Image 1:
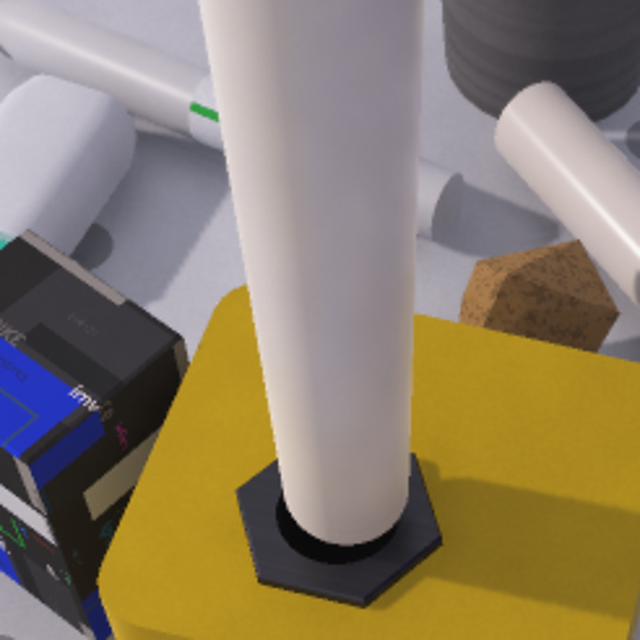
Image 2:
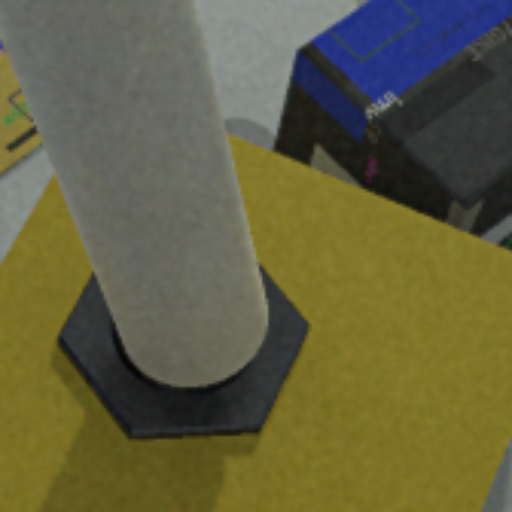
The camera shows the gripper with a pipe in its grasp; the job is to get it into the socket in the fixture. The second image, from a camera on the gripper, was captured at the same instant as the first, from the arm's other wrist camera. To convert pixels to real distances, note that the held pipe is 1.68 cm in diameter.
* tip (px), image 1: (346, 485)
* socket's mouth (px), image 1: (338, 512)
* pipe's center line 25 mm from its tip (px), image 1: (340, 403)
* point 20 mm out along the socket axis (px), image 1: (328, 418)
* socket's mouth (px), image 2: (184, 329)
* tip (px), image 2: (194, 320)
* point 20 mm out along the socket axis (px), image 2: (201, 238)
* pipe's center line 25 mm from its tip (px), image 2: (155, 199)
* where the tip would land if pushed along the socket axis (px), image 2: (190, 340)
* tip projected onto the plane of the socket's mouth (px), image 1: (348, 507)
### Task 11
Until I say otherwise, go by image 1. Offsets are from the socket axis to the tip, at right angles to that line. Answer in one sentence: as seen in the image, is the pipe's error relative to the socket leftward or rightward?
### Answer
Its error is rightward.
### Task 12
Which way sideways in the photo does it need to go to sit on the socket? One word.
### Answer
left
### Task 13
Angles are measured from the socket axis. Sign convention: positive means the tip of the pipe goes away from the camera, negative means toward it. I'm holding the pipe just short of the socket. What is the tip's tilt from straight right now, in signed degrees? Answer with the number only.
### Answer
14.2
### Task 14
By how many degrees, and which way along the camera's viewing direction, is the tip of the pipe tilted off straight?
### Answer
14.2° away from the camera
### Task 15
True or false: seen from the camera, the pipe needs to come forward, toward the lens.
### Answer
True
